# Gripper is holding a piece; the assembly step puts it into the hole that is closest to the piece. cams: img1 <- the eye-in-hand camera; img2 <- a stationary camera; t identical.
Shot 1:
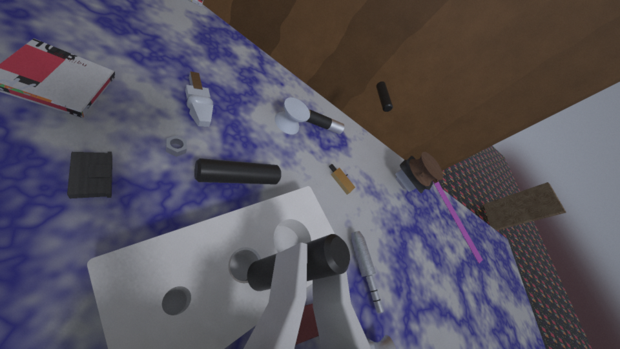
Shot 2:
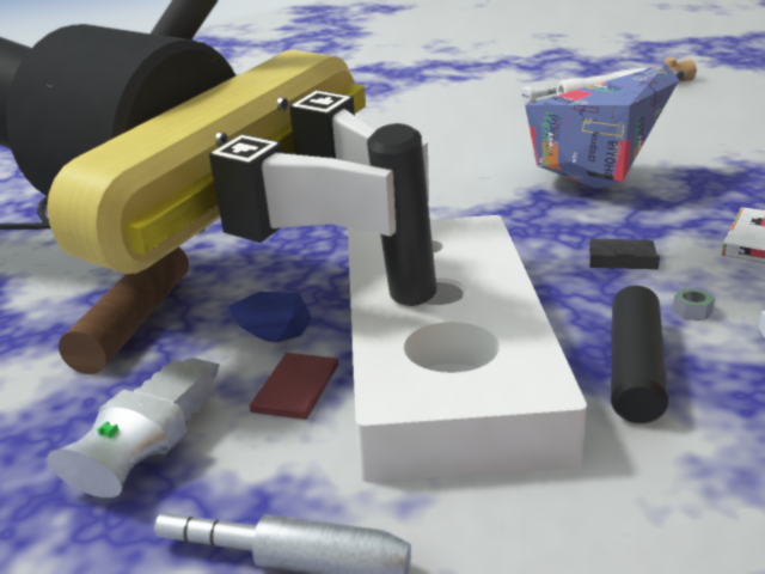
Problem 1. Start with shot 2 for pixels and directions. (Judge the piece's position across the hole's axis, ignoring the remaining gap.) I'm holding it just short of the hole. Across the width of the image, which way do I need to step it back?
To the right.
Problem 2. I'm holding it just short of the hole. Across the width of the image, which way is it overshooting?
To the left.
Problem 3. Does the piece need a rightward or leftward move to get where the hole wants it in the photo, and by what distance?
Rightward, 8.9 mm
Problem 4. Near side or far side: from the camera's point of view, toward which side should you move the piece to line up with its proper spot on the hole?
Far side
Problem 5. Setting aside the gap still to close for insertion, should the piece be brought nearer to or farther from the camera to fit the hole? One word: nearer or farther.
farther
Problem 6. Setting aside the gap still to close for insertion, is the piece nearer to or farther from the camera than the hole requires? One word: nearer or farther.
nearer
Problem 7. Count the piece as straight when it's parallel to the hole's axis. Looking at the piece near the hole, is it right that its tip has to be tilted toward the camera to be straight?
Yes
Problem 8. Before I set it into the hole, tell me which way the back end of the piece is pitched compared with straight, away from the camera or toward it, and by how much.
Toward the camera by 11.6°
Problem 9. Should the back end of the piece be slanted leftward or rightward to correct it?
It should be slanted rightward.
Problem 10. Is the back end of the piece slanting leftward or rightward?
It slants leftward.
